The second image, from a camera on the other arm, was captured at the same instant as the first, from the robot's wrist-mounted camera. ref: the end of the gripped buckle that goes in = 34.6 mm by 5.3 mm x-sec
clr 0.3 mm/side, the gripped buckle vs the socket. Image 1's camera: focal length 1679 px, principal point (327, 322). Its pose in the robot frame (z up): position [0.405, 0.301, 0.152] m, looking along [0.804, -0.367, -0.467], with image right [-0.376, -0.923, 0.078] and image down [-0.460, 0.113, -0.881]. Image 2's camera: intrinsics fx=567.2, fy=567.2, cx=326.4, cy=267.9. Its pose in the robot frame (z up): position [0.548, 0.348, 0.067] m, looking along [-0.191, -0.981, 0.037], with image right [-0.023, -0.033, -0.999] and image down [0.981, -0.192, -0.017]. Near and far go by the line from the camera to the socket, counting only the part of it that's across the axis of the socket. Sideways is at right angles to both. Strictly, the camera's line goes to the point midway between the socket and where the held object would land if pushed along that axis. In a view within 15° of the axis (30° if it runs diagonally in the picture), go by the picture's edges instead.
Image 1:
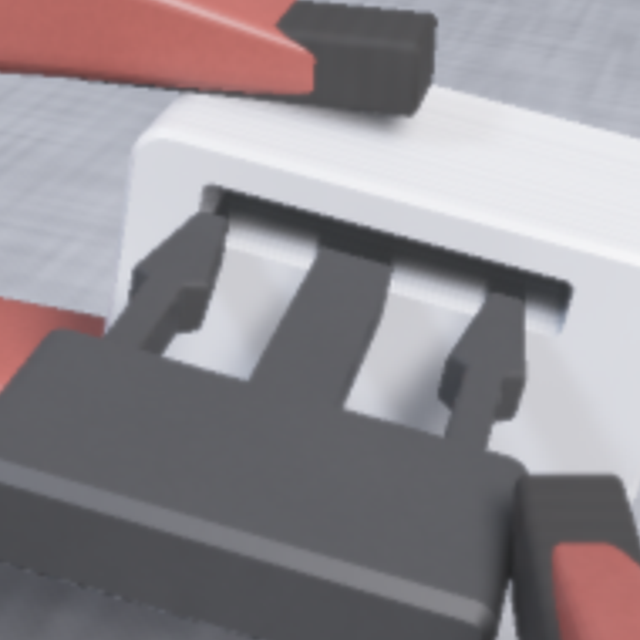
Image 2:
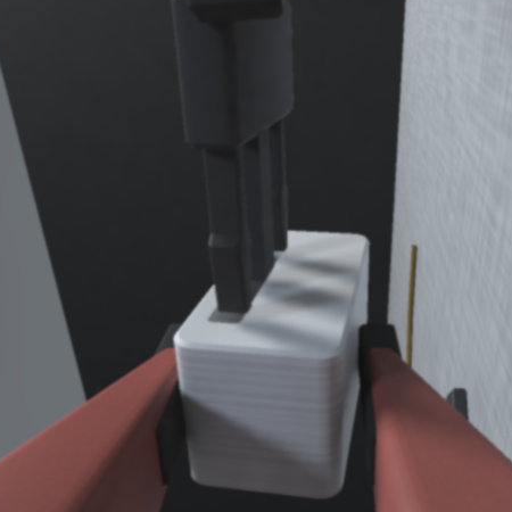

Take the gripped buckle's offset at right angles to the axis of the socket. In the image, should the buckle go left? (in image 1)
No

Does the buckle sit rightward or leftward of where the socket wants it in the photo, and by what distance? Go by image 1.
Leftward, 1.5 mm
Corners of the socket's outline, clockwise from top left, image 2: (259, 245), (285, 247), (239, 324), (205, 321)

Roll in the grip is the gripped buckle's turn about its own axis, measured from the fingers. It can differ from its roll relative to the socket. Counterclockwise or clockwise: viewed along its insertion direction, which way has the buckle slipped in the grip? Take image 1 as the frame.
It has slipped clockwise in the grip.

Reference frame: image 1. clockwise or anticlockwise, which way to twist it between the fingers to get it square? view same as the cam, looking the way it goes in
anticlockwise
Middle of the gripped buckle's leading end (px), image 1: (352, 280)
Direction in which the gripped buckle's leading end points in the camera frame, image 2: [0.00, 0.92, 0.40]
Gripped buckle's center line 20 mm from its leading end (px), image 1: (302, 384)
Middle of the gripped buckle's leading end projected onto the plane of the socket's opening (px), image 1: (357, 271)
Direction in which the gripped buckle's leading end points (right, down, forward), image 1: [0.22, -0.44, 0.87]
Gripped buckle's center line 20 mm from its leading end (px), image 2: (251, 171)

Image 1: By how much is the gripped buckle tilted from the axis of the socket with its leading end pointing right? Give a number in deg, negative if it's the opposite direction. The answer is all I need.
0
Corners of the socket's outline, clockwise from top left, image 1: (203, 180), (577, 282), (560, 339), (193, 237)
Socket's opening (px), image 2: (251, 279)

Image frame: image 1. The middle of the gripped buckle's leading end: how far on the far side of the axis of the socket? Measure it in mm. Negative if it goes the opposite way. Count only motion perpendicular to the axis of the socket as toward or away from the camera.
2.2
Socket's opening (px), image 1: (381, 259)
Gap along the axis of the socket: 1.9 mm
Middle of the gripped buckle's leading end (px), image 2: (257, 274)
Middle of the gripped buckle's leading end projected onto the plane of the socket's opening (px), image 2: (257, 283)
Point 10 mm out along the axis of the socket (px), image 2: (248, 230)
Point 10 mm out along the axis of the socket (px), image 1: (358, 307)
